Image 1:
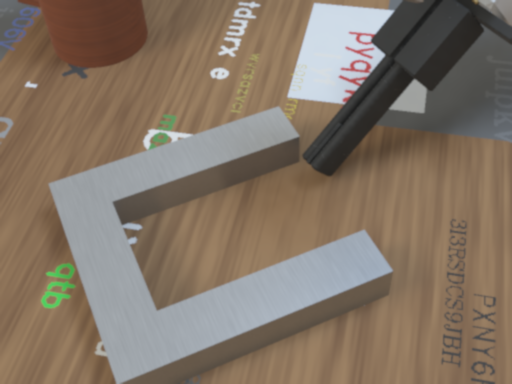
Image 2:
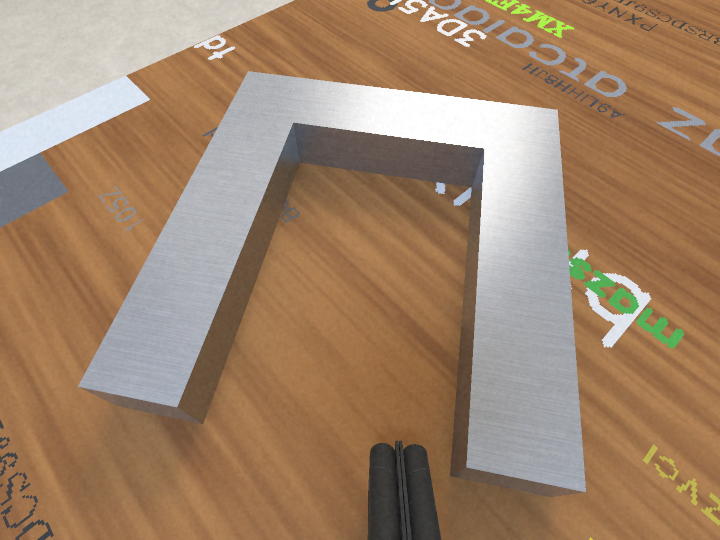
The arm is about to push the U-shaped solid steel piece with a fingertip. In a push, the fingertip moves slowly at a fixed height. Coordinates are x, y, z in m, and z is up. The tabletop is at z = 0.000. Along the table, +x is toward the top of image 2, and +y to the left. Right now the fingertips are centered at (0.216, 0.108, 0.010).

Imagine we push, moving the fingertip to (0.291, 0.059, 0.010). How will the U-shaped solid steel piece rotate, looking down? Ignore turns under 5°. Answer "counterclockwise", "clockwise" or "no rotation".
counterclockwise

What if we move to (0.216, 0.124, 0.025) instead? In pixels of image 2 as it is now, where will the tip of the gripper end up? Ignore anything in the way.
(334, 462)
